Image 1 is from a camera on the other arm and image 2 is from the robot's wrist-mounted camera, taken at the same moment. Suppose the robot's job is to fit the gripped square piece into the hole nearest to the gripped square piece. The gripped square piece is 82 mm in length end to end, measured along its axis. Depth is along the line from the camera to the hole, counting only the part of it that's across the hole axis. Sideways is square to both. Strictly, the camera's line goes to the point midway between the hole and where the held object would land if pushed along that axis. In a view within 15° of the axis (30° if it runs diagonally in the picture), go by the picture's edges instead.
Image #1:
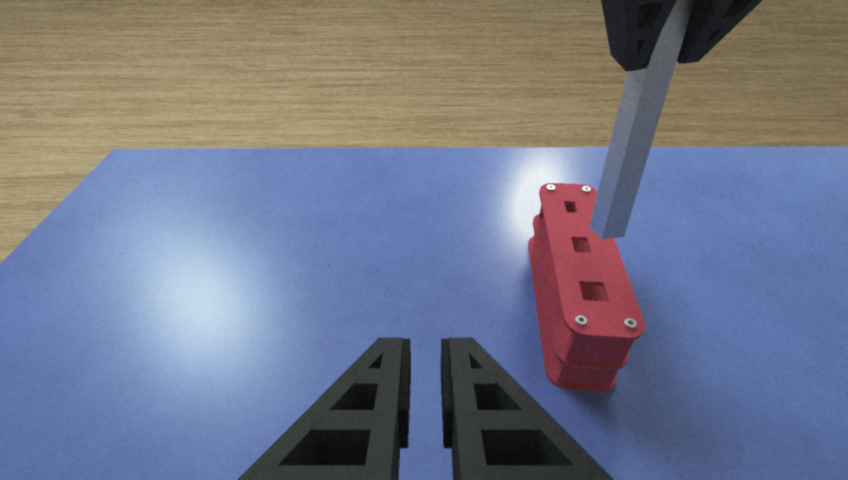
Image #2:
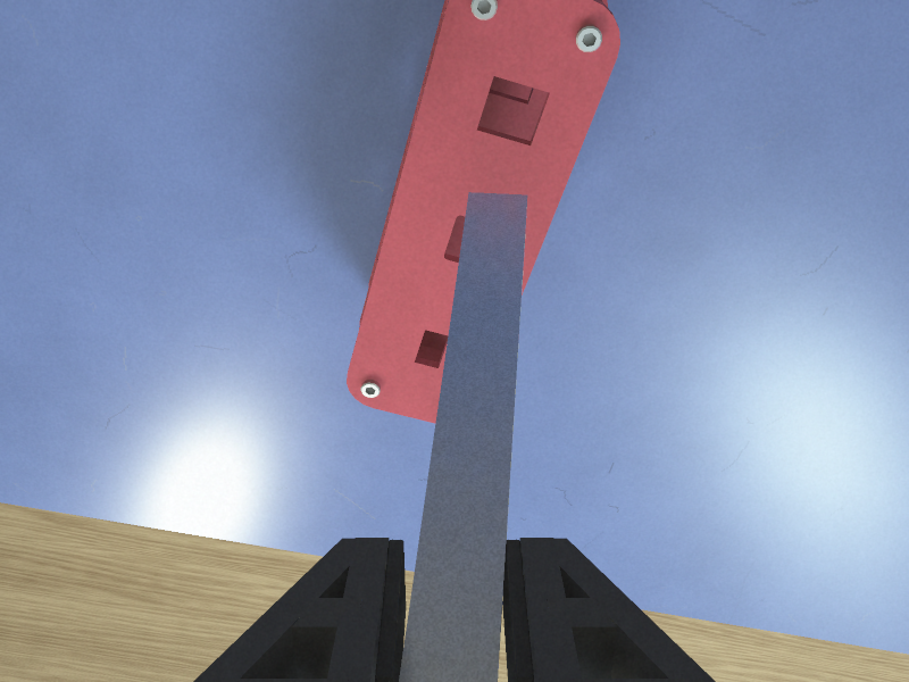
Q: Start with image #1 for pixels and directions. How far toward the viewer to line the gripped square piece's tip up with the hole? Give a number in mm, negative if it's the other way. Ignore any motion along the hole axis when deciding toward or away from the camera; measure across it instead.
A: 7.0
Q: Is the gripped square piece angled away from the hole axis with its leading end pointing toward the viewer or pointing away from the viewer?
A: toward
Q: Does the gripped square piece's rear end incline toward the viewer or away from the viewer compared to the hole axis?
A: away
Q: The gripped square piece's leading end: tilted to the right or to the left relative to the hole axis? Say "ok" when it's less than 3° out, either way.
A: right
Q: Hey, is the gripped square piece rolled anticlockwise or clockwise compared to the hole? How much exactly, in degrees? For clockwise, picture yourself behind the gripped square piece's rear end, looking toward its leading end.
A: anticlockwise, 16°
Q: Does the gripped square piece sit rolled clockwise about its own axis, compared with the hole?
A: no
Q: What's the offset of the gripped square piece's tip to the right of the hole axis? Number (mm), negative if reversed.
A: -3.2
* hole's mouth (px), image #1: (593, 291)
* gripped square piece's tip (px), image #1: (606, 231)
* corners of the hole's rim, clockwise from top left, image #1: (578, 280), (603, 282), (609, 301), (583, 300)
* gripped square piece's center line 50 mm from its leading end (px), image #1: (645, 88)
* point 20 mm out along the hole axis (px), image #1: (608, 253)
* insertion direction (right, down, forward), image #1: [0.00, 0.74, 0.67]
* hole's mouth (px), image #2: (512, 111)
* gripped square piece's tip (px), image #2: (497, 217)
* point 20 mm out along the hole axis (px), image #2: (514, 162)
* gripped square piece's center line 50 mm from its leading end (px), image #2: (469, 500)
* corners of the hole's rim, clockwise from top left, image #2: (493, 76), (549, 92), (530, 145), (476, 130)
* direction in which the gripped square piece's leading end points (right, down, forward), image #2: [0.10, -0.72, 0.69]
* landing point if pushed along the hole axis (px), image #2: (498, 152)
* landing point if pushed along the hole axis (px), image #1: (589, 276)
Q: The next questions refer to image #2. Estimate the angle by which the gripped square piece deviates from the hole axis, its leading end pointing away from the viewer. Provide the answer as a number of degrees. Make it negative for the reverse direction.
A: -10
